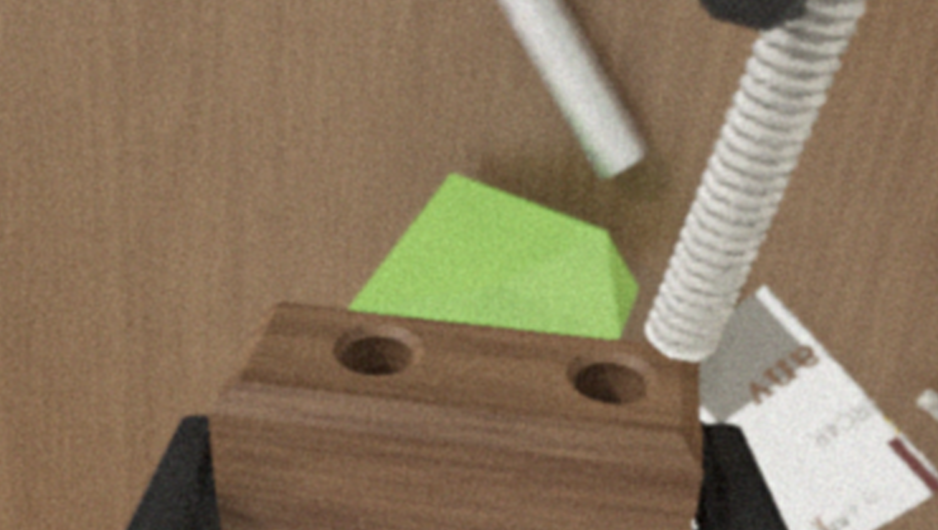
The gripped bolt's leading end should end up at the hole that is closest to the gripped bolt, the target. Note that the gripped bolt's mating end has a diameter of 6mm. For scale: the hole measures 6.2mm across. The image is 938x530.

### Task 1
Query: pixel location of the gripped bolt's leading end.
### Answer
[679, 339]

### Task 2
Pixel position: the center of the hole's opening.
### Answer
[611, 376]

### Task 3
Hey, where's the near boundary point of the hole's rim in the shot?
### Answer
[608, 398]

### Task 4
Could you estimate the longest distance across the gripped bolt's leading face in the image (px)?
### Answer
72 px

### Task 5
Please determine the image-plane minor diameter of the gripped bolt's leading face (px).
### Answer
41 px

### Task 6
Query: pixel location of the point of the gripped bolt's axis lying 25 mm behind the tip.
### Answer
[793, 62]

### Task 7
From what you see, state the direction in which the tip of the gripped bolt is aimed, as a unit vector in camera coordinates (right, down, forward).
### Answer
[-0.20, 0.76, 0.62]

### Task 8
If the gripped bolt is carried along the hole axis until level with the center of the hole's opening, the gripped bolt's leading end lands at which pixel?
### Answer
[672, 381]

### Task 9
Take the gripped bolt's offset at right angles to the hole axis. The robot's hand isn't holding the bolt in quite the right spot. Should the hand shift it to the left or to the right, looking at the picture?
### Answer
It should shift it to the left.

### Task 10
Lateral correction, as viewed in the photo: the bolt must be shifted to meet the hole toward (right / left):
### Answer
Left

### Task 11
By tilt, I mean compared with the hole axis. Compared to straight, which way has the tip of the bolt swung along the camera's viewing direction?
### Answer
Away from the camera

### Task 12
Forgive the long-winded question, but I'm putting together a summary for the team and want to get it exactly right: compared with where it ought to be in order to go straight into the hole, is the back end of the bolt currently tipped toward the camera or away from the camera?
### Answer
Toward

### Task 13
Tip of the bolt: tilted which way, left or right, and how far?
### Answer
10.3° to the left

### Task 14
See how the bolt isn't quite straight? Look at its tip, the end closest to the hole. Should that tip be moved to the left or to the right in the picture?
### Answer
Right

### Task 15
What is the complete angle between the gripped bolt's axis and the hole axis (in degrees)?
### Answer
11.1°
